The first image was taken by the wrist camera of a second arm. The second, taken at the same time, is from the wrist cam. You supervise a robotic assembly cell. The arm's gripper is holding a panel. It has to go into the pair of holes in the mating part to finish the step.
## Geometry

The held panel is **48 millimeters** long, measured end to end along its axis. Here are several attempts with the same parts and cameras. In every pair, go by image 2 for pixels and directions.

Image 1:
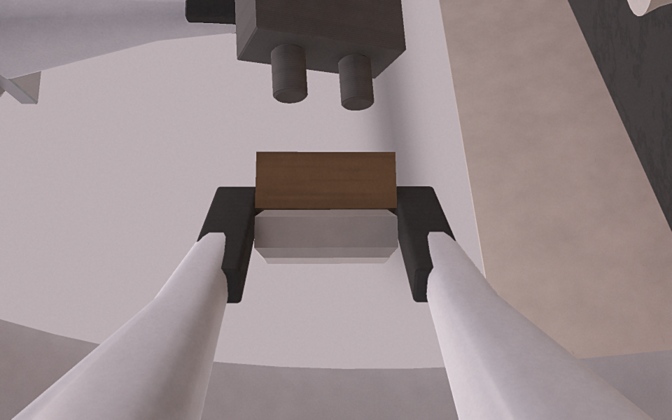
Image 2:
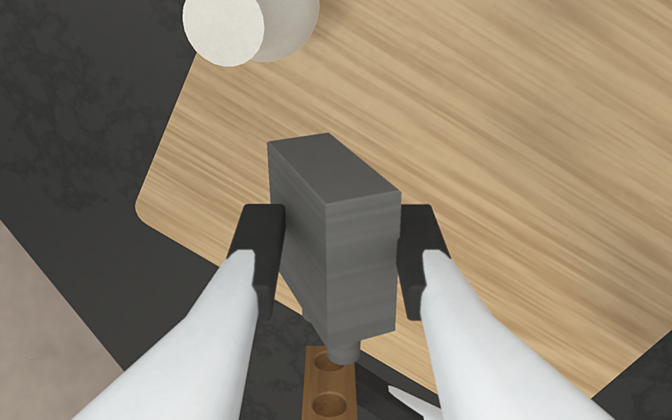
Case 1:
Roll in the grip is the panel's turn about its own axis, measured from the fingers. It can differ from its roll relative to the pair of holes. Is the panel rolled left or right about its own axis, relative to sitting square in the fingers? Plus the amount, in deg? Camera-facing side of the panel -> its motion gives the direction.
right, 22 degrees

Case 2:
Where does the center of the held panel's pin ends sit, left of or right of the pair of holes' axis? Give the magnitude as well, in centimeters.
right, 0.01 cm

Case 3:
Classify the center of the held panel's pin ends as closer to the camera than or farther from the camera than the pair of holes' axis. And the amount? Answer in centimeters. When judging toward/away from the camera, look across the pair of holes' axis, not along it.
closer, 0.01 cm

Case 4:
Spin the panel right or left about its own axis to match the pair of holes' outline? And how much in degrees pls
left, 22 degrees

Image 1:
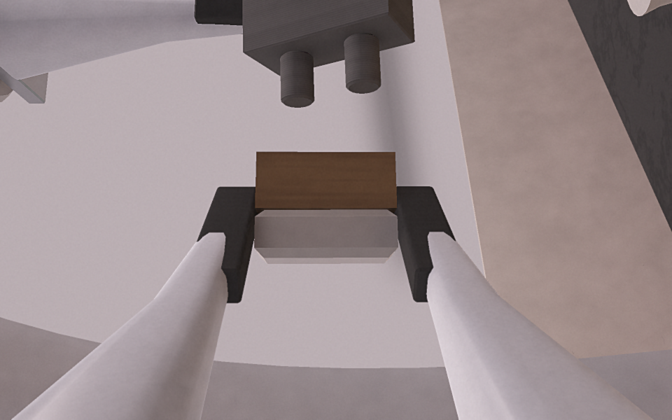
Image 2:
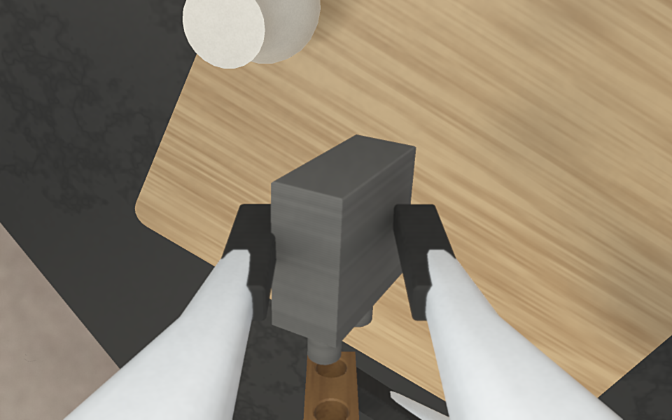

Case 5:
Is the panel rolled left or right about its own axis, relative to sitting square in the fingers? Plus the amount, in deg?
left, 29 degrees

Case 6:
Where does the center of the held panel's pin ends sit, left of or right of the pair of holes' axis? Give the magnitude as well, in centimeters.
right, 0.25 cm

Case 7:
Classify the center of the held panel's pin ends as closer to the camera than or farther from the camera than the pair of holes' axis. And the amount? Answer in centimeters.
farther, 0.10 cm

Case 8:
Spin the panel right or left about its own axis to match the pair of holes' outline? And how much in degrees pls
right, 29 degrees

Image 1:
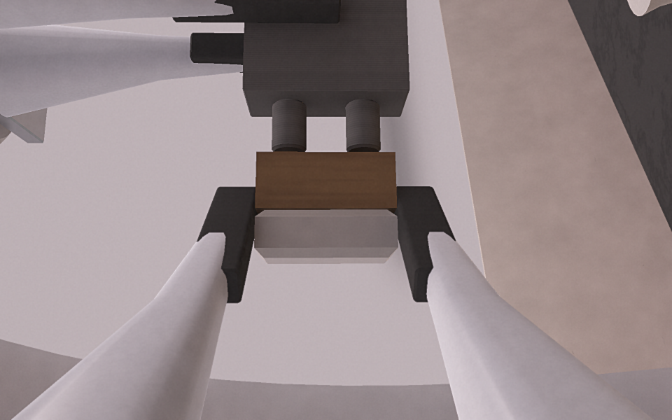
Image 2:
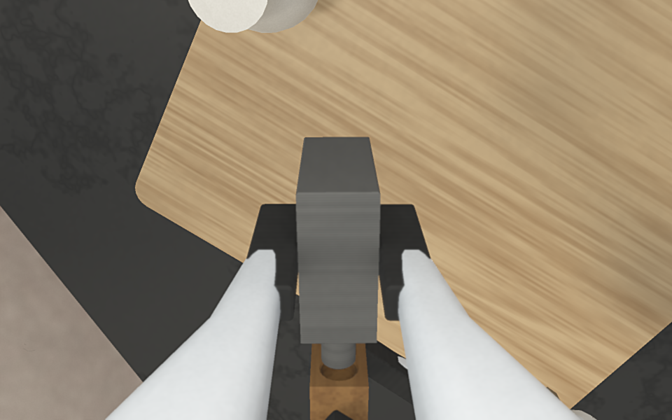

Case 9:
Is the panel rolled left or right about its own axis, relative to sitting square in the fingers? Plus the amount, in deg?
0 degrees

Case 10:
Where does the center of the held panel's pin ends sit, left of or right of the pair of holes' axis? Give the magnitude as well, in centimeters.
left, 0.01 cm

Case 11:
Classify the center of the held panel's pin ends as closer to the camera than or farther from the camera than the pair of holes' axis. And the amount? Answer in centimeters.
farther, 0.02 cm

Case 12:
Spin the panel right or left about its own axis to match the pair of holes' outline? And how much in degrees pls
0 degrees
